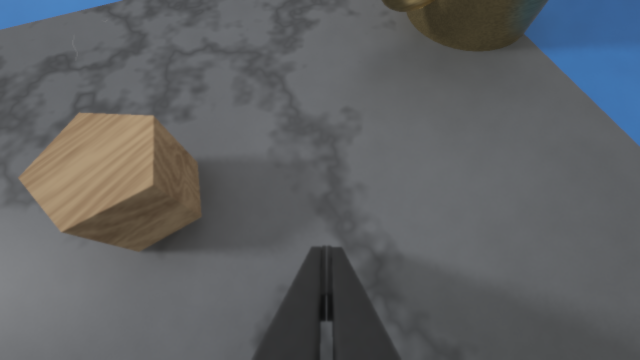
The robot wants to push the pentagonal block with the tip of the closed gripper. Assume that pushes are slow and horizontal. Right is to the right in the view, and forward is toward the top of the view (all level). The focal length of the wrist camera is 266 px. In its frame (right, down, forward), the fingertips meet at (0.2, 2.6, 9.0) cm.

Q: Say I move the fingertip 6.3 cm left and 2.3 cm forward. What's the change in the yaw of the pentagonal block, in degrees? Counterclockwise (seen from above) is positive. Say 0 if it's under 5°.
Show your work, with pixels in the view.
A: The push goes from (326, 257) to (159, 194).
In the view, it goes mostly left.
The center of mass is at (130, 182). Projected to the push's height, it's at (139, 188).
The push's line passes through the center of mass.
Pushing left, through the center of mass, slides it with almost no turn.
Answer: 0

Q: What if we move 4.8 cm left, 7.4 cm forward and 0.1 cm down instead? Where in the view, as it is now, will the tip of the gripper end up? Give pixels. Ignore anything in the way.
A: (220, 92)

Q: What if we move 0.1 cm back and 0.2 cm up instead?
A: (326, 259)
